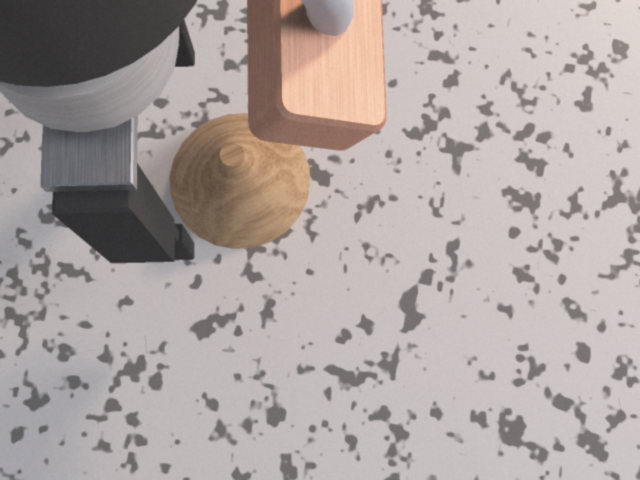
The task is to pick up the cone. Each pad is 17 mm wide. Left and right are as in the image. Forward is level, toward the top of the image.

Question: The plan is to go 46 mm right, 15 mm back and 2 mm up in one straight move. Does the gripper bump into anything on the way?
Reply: No
